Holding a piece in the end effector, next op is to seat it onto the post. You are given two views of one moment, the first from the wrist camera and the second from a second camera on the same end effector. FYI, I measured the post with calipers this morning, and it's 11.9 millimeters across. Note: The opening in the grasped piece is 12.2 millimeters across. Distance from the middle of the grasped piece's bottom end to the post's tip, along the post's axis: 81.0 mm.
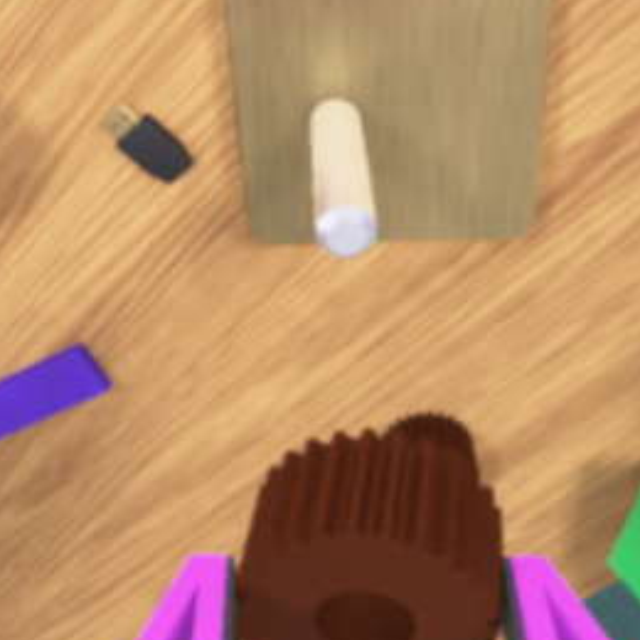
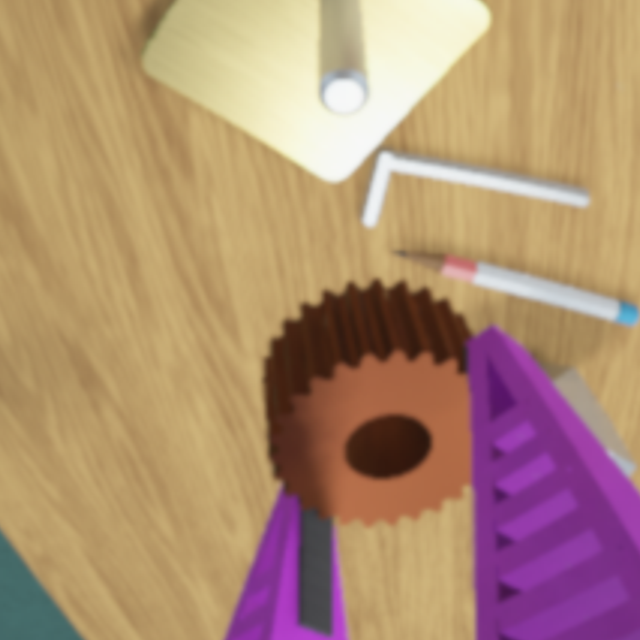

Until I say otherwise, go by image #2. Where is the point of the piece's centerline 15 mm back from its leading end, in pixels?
(386, 438)
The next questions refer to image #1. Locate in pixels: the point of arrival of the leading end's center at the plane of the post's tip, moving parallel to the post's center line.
(350, 220)
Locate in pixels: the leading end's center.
(379, 523)
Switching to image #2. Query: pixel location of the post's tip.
(344, 96)
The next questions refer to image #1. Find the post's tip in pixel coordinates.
(347, 237)
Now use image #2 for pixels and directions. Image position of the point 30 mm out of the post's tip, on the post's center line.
(346, 168)
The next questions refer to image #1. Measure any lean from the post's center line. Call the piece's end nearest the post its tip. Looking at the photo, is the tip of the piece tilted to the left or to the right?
To the right.
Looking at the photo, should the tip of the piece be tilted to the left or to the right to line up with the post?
To the left.
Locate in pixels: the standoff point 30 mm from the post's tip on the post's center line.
(355, 323)
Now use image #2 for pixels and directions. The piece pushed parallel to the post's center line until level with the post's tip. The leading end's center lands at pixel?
(355, 108)
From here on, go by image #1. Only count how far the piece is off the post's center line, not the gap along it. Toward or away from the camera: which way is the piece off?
Toward the camera
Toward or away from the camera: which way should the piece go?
Away from the camera
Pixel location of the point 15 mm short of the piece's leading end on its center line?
(366, 612)
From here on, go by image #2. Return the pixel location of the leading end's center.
(370, 369)
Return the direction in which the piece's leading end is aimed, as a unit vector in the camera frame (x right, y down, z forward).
[-0.10, -0.71, 0.70]
